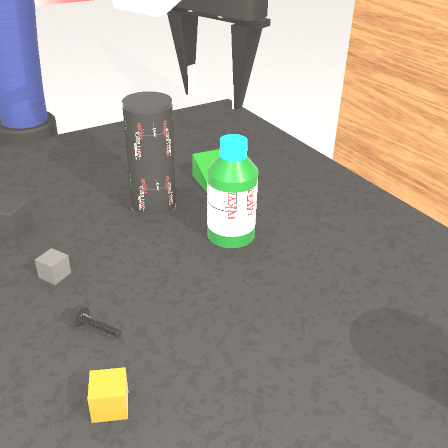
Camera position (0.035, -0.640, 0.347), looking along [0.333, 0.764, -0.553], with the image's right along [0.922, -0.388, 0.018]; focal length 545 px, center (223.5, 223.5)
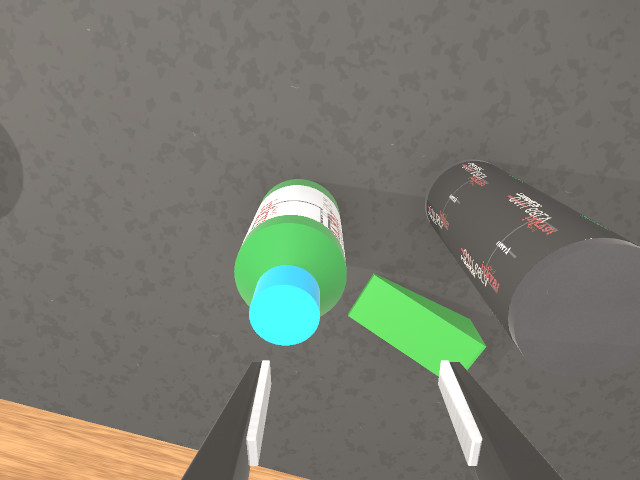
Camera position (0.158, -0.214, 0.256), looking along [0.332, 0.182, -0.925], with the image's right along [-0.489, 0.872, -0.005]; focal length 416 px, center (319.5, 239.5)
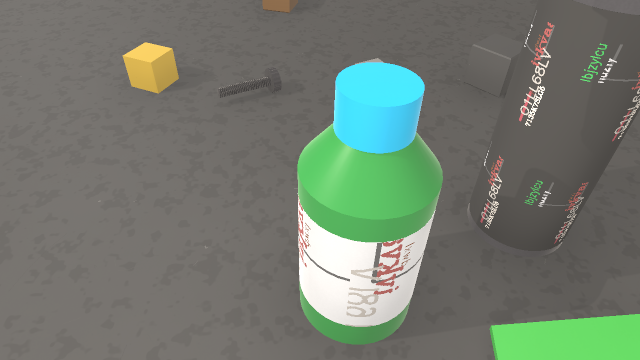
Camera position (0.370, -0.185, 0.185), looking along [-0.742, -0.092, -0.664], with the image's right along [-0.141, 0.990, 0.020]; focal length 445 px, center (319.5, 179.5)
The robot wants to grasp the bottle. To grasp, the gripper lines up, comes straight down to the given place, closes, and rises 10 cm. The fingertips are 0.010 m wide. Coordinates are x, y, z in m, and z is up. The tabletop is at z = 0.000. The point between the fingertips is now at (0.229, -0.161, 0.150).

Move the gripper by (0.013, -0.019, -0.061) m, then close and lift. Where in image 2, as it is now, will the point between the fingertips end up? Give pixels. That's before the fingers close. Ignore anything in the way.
(293, 284)

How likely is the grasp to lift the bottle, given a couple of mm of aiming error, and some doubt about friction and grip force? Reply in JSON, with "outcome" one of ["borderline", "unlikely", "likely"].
{"outcome": "likely"}
